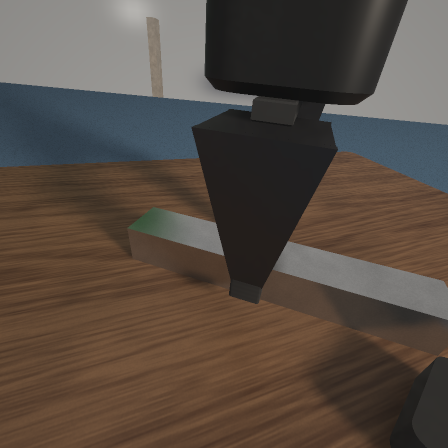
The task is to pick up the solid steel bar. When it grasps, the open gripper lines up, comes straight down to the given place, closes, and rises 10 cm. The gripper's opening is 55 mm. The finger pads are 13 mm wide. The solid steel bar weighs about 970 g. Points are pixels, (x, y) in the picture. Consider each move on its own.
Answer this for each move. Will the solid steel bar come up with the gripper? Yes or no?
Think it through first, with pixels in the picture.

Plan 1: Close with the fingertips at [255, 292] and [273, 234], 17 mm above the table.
Way in: clear.
The fingers overlap it by 7 mm from their tips.
Width at the pads: 28 mm
Once gripped, the pads press on it head-on.
Weight: about 970 g
Center of mass: [271, 268], 4 mm horizontally from the middle of where it's gripped
The pads can hold that.
Answer: Yes

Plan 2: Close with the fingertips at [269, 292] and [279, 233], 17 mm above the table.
Way in: clear.
The fingers overlap it by 7 mm from their tips.
Width at the pads: 28 mm
Once gripped, the pads press on it head-on.
Weight: about 970 g
Center of mass: [271, 268], 1 mm horizontally from the middle of where it's gripped
The pads can hold that.
Answer: Yes

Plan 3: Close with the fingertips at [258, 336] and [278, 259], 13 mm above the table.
Way in: a finger hits the solid steel bar at [293, 247].
Answer: No

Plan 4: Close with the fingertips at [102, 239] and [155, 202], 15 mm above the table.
Way in: clear.
Between the pads: nothing. They close 7 mm to the side of it.
Answer: No

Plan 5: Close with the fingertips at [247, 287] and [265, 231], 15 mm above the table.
Way in: clear.
The fingers overlap it by 10 mm from their tips.
Width at the pads: 28 mm
Once gripped, the pads press on it head-on.
Weight: about 970 g
Center of mass: [271, 268], 10 mm horizontally from the middle of where it's gripped
The pads can hold that.
Answer: Yes
